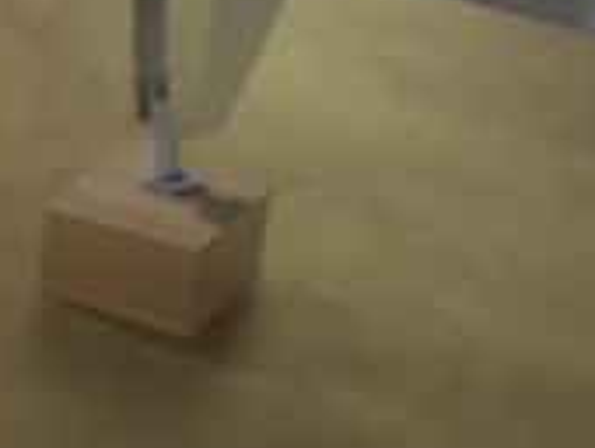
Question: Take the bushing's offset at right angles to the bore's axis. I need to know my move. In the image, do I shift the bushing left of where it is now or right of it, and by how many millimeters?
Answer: Right of it, 1 mm

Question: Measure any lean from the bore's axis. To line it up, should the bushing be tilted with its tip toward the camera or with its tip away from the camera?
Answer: Tilt it 16° with its tip toward the camera.

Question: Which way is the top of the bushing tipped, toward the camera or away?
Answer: toward

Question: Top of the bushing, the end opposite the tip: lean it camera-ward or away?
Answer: Away
